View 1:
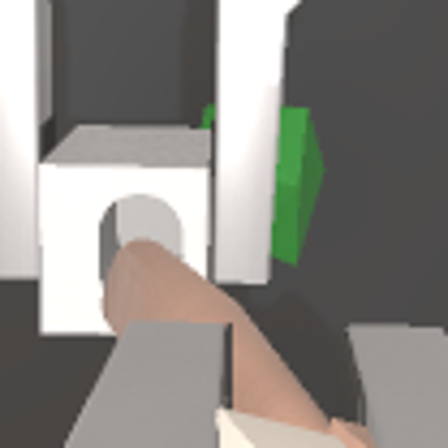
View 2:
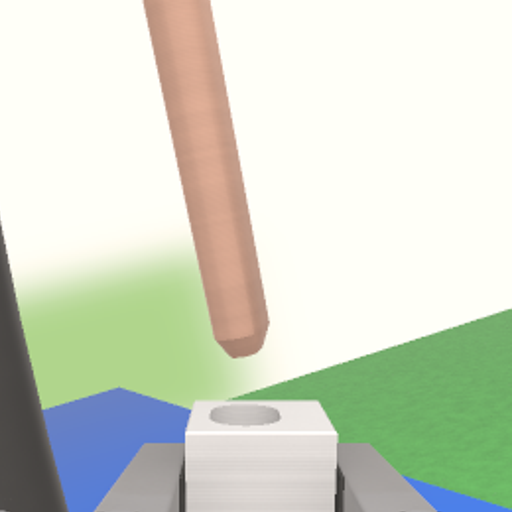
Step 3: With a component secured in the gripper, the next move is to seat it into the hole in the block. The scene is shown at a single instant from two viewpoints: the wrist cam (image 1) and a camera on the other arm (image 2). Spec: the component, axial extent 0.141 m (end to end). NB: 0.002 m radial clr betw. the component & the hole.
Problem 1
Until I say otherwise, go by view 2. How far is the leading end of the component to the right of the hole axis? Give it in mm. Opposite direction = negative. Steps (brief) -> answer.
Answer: Leading end at (246, 351), hole at (244, 414)
Gap along the axis ≈ 11.3 mm
Pushed straight in, it lands at (246, 411)
Its miss has a component of 1.2 px to the right
Scale that way ≈ 5.34 px/mm
Offset = 1.2 / 5.34 = 0.2 mm
Answer: 0.2
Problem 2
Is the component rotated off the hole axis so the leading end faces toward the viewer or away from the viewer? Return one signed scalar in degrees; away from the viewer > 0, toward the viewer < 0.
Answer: 4
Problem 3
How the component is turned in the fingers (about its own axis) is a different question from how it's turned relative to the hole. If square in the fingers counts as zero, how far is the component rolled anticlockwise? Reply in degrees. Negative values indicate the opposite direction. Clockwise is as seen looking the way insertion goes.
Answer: -16
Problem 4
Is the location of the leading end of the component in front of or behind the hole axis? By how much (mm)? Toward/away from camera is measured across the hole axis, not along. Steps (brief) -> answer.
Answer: Leading end at (246, 351), hole at (244, 414)
Gap along the axis ≈ 11.3 mm
Pushed straight in, it lands at (246, 411)
Its miss has a component of 2.8 px away from the viewer
Scale that way ≈ 1.15 px/mm
Offset = 2.8 / 1.15 = 2.4 mm
Answer: behind, 2.4 mm
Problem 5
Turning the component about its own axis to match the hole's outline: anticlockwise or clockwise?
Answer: anticlockwise
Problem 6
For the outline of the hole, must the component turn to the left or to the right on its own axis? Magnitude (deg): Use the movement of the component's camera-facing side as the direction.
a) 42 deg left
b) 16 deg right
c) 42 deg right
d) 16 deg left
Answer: b
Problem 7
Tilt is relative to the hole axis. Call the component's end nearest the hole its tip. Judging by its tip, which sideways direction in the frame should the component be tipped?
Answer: Left
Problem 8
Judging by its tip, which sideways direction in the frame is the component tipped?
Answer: Right
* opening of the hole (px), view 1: (140, 252)
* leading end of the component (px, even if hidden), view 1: (133, 283)
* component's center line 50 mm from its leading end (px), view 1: (190, 342)
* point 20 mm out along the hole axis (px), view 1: (131, 279)
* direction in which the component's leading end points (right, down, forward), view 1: [-0.25, -0.15, 0.96]
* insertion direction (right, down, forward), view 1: [-0.05, -0.22, 0.97]
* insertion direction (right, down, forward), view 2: [-0.01, 0.97, 0.25]
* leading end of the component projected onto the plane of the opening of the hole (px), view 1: (138, 268)
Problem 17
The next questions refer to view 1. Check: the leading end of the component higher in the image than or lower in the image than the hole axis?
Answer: lower
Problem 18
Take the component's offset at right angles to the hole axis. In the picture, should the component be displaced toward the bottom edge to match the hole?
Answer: No
